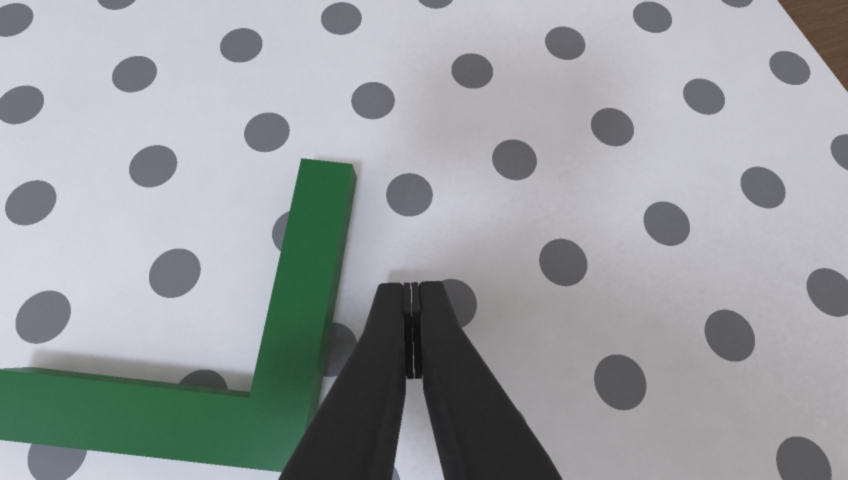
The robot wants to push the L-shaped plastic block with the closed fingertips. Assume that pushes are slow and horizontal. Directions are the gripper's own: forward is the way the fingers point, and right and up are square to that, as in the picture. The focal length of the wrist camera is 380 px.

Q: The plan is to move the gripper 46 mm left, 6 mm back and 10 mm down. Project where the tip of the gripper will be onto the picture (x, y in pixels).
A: (272, 353)

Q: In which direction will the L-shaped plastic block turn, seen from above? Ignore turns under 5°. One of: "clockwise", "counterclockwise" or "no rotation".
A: no rotation

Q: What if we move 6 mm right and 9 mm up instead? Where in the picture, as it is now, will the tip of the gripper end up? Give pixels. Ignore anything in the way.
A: (428, 286)
